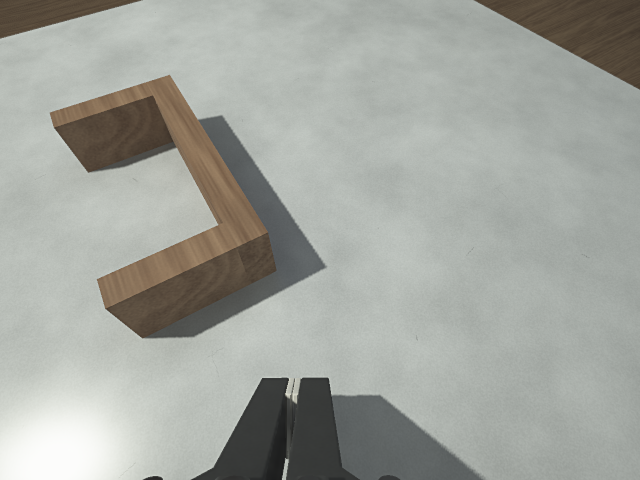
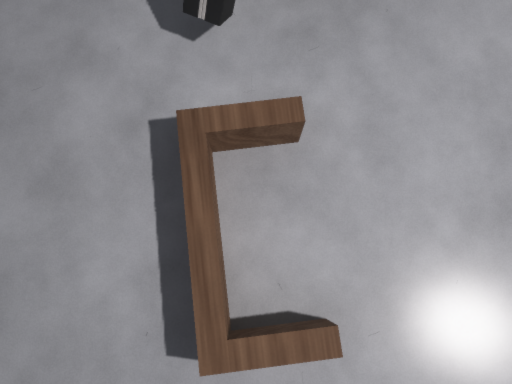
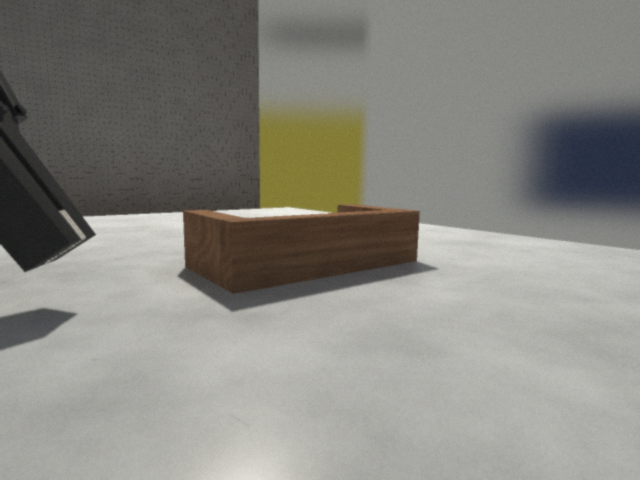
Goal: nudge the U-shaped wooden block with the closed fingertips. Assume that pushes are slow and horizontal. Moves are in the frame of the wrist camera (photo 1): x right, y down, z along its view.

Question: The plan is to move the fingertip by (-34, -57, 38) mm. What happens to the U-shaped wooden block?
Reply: It slides along with almost no turn.

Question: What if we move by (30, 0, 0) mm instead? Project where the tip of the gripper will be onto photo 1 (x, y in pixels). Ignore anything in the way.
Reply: (380, 407)

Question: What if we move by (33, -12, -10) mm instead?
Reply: (394, 384)

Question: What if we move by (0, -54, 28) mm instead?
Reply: (299, 250)
